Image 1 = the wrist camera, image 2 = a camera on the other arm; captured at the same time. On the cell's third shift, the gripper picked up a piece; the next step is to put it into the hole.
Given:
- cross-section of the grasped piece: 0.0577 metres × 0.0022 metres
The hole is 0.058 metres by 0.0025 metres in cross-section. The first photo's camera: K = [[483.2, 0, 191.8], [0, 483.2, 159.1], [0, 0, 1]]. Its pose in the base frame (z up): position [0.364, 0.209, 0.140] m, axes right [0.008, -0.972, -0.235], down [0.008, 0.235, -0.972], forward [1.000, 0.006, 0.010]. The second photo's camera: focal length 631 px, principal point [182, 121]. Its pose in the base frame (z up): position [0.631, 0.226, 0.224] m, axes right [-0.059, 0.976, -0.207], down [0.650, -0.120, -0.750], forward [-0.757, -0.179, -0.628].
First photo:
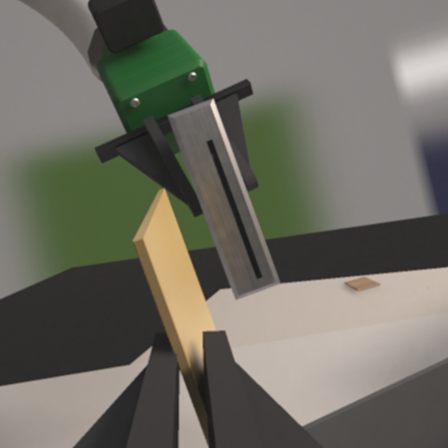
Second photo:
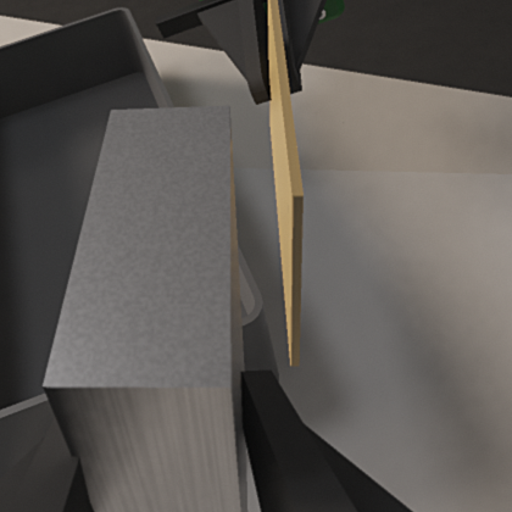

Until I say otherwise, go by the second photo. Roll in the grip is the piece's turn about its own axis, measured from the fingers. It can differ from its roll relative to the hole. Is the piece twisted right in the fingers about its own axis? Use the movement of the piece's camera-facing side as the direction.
Yes
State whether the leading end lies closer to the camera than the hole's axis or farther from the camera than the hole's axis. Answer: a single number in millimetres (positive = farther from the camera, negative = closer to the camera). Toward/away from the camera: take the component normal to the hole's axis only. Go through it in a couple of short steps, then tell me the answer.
Leading end at [296, 292], hole at [180, 275]
Gap along the axis ≈ 3.8 mm
Pushed straight in, it lands at [297, 307]
Its miss has a component of 31.6 px farther from the camera
Scale that way ≈ 3.03 px/mm
Offset = 31.6 / 3.03 = 10.4 mm
Answer: 10.4
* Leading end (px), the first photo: [187, 259]
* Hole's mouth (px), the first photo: [234, 209]
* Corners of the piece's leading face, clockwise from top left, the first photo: [159, 190], [164, 188], [214, 326], [209, 328]
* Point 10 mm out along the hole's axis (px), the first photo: [237, 213]
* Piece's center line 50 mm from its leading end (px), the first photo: [188, 302]
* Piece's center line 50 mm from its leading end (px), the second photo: [281, 144]
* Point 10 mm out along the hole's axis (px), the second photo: [183, 238]
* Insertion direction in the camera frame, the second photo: [-0.06, 0.61, -0.79]
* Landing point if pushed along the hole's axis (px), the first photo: [187, 256]
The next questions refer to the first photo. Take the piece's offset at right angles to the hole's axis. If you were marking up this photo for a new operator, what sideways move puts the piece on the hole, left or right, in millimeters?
Right, 18.6 mm
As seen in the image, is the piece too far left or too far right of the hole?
Too far left
